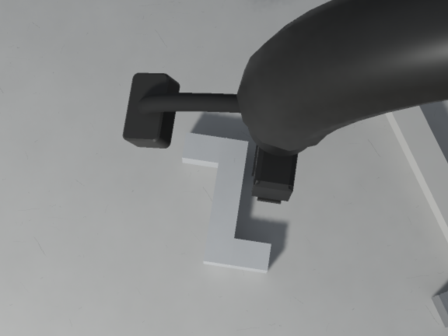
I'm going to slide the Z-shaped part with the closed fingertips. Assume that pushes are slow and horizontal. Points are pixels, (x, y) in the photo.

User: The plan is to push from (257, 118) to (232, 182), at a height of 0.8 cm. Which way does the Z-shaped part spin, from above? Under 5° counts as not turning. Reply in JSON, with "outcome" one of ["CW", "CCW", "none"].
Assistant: {"outcome": "none"}

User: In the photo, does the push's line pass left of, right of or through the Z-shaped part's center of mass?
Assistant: Through it

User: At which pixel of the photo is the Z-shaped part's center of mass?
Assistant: (225, 202)

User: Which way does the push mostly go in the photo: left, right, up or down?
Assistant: down
